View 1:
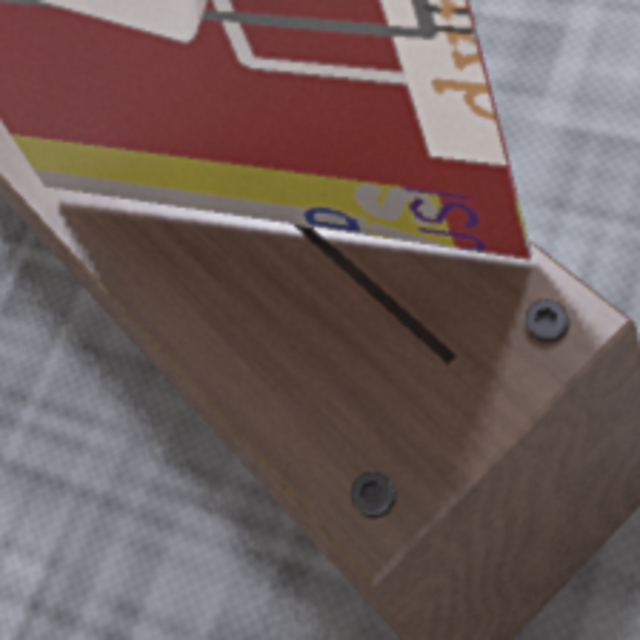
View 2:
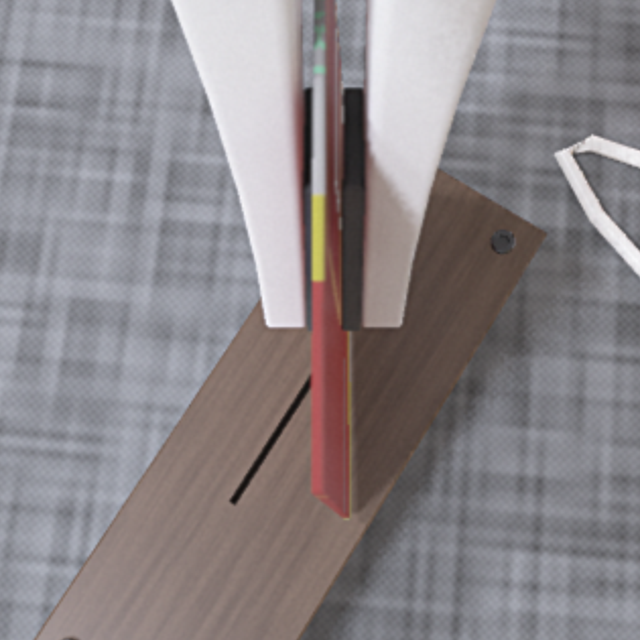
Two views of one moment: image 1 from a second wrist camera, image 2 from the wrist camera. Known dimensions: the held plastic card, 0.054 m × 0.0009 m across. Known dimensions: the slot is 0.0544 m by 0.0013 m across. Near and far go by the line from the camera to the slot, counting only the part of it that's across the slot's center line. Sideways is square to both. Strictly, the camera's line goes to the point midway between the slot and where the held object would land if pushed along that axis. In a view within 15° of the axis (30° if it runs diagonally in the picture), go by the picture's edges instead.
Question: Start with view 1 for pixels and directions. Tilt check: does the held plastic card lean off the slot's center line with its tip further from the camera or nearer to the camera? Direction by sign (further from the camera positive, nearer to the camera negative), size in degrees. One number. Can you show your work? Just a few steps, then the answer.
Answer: If it were straight, the held plastic card would be seen about 34° from end-on
It's seen about 34° from end-on
Its back end leans 34 - 34 = 0°
Answer: 0
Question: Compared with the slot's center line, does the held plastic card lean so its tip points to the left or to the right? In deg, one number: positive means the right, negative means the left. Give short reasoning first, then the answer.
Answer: Tip at (270, 218)
20 mm back along its center line: (218, 110)
If it were straight, that would be at (212, 114)
The difference has a component of 8.0 px to the right
At about 10.53 px/mm, that's 8.0 / 10.53 = 0.8 mm
Its back end leans asin(0.8 / 20) = 2° that way, so its tip points to the left
Answer: -2
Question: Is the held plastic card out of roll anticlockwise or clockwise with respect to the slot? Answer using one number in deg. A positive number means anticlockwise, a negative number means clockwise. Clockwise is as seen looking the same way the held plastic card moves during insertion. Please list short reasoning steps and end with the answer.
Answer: Across its tip, its midline runs from (57, 186) to (517, 255)
Matched to the slot, that would run from (130, 89) to (446, 378)
So it's rolled about 32° anticlockwise
Answer: 32
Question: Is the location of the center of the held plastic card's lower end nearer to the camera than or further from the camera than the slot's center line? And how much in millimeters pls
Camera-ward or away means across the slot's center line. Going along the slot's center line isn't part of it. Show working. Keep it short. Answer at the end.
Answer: Tip at (270, 218), slot at (269, 196)
Gap along the axis ≈ 1.8 mm
Pushed straight in, it lands at (275, 226)
Its miss has a component of 28.7 px nearer to the camera
Scale that way ≈ 7.97 px/mm
Offset = 28.7 / 7.97 = 3.6 mm
Answer: Nearer, 3.6 mm
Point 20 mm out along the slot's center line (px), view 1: (212, 93)
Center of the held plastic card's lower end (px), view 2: (347, 344)
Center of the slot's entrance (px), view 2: (326, 356)
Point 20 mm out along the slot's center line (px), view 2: (324, 335)
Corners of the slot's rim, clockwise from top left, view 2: (408, 220), (415, 224), (239, 500), (232, 495)
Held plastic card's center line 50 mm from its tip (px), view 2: (335, 263)
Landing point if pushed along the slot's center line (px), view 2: (347, 346)
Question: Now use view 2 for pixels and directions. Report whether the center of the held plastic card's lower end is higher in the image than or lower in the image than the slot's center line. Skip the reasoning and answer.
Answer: Higher
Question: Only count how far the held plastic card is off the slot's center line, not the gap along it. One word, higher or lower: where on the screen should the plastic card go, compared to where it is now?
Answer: lower
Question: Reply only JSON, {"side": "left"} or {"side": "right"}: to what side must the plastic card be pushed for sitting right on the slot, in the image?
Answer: {"side": "left"}
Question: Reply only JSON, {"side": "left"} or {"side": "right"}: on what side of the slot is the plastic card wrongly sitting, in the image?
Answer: {"side": "right"}
